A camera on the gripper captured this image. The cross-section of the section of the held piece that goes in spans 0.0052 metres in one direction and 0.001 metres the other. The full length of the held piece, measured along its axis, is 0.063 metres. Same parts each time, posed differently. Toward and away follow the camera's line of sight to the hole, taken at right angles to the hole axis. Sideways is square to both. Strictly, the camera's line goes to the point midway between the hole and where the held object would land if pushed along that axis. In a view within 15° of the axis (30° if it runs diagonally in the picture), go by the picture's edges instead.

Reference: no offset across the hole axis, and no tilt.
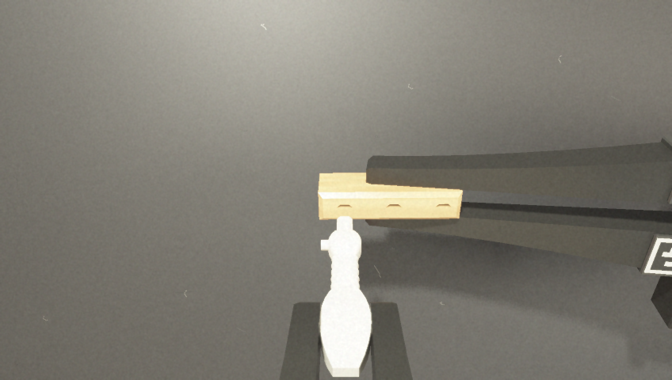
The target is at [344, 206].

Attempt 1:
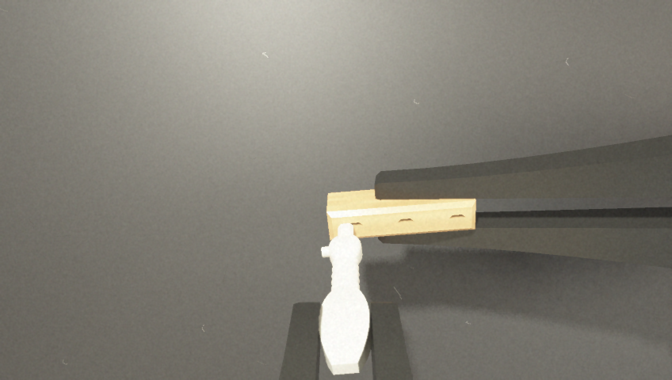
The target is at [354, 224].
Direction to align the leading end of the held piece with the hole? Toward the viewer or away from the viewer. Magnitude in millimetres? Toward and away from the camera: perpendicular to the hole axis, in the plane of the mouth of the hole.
0.0 mm
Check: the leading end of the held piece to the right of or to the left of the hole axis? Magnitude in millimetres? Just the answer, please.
3.1 mm left
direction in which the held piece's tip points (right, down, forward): [0.02, -0.44, 0.90]
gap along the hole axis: 0.1 mm

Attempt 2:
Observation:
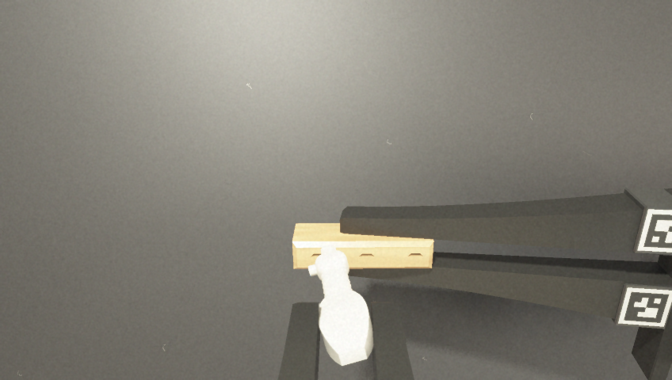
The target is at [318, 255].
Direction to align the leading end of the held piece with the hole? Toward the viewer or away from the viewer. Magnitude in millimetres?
5.7 mm away
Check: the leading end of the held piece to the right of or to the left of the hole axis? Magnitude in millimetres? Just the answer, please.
3.0 mm right
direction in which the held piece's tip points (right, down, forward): [-0.11, -0.27, 0.96]
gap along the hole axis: 3.0 mm

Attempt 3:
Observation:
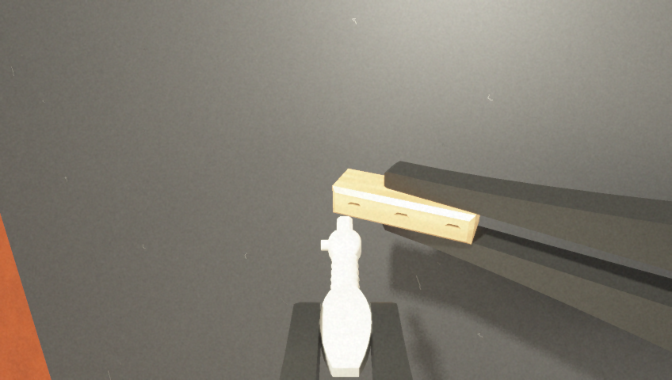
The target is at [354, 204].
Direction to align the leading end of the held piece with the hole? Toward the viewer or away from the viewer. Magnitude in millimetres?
0.0 mm
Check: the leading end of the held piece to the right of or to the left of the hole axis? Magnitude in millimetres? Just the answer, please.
0.1 mm right
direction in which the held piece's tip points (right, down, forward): [0.01, -0.50, 0.87]
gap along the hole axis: 9.0 mm

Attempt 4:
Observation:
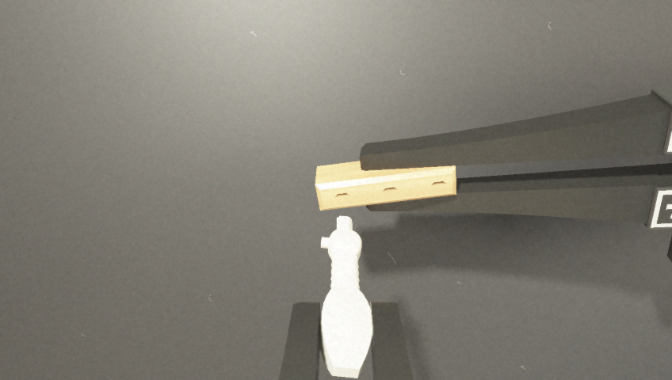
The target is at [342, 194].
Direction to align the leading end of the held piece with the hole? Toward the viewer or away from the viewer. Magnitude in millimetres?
0.9 mm toward
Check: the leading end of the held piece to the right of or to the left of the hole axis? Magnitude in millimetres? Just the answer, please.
0.9 mm right
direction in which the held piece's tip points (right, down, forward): [0.01, -0.50, 0.87]
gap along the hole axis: 13.6 mm

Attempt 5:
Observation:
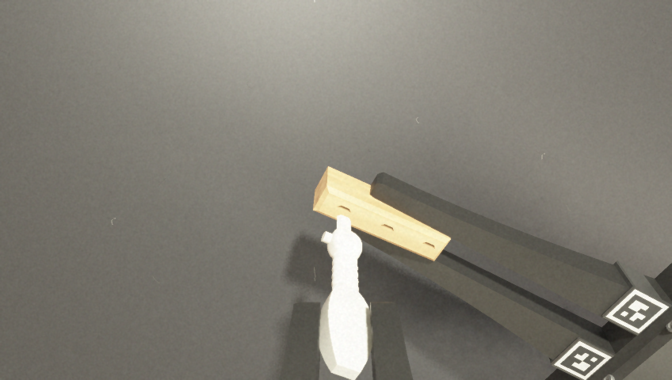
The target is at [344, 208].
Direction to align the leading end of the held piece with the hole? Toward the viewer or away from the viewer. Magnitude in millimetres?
0.0 mm
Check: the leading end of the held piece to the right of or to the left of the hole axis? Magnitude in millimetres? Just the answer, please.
0.0 mm
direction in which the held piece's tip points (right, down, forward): [0.01, -0.50, 0.87]
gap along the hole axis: 5.8 mm

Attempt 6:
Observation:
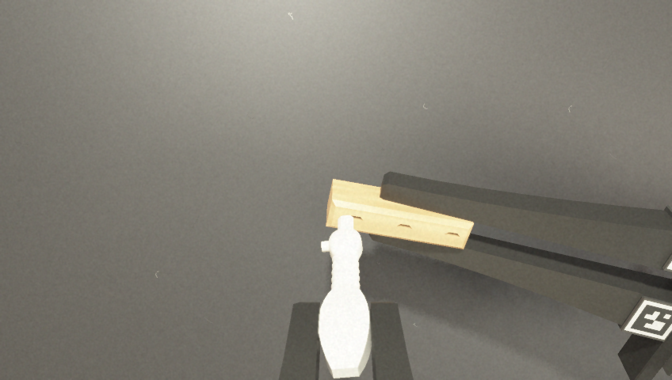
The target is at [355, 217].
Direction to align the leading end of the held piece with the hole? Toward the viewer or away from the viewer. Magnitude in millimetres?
1.9 mm away
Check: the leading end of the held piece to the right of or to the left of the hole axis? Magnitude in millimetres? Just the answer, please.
3.5 mm left
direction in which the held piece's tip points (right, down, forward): [0.02, -0.50, 0.86]
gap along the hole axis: 2.1 mm
